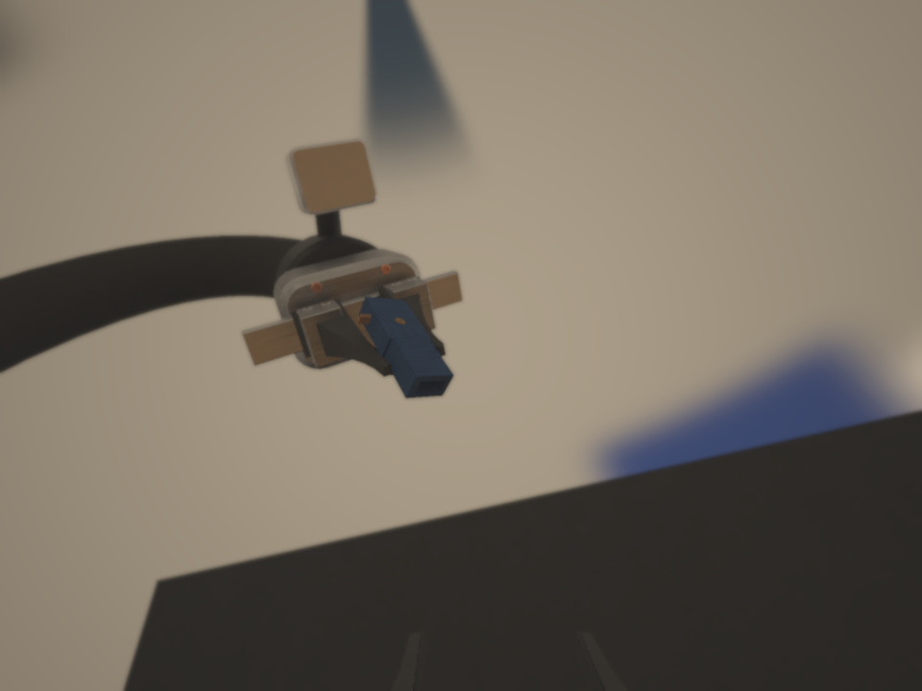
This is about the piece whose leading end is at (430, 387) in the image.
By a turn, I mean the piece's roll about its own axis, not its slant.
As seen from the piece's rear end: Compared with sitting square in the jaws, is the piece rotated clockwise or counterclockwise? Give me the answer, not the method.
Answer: counterclockwise

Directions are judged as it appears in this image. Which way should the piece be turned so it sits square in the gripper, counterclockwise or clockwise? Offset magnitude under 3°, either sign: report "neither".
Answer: counterclockwise
